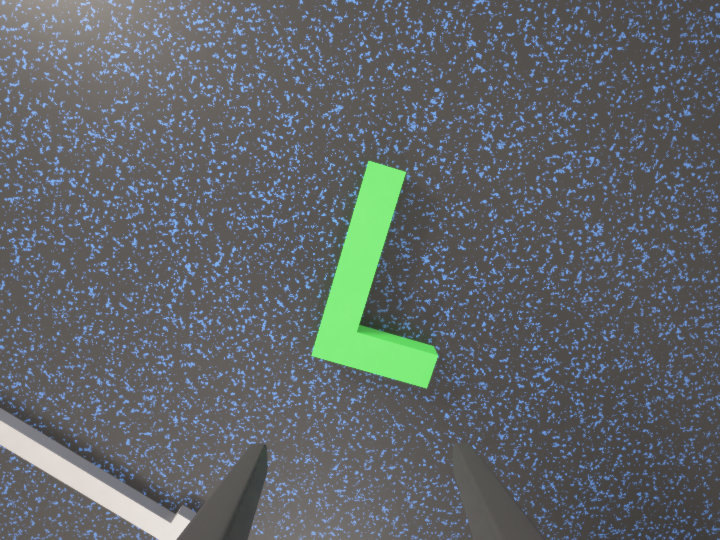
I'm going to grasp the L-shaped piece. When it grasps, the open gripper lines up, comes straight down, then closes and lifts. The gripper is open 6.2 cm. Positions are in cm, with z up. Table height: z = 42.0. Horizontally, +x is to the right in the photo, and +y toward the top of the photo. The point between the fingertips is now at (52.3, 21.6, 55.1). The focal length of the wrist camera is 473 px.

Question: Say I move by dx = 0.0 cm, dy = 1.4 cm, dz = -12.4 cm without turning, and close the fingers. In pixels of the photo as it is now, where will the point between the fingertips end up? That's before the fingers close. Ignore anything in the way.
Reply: (359, 316)

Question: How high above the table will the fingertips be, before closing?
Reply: 0.7 cm

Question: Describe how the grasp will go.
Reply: It's held firmly, and lifts cleanly.

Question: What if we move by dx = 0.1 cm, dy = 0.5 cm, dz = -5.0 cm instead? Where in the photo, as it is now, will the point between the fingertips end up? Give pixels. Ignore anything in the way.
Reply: (362, 381)

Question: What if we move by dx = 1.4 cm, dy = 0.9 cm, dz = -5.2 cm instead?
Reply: (391, 371)

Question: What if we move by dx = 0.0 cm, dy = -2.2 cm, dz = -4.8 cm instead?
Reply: (359, 442)

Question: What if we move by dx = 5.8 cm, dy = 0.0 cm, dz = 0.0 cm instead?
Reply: (533, 456)

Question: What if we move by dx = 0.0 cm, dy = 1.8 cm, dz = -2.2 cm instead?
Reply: (360, 378)

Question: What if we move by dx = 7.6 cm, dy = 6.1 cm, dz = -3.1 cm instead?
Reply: (560, 261)

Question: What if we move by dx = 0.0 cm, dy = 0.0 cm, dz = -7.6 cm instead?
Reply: (359, 369)
